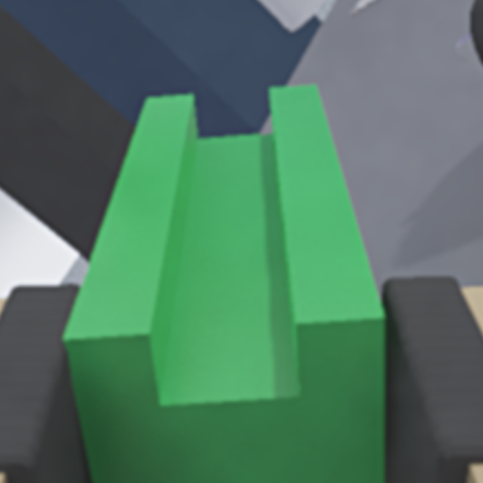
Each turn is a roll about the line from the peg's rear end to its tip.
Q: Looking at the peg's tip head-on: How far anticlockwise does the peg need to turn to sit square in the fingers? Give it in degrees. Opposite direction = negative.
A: 4
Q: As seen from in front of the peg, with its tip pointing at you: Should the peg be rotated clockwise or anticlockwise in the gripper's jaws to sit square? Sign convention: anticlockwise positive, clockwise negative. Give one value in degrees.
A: 4
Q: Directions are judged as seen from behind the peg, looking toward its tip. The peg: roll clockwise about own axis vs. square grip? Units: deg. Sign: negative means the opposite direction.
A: -4
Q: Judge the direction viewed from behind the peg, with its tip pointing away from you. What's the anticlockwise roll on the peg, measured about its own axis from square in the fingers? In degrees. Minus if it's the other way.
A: 4
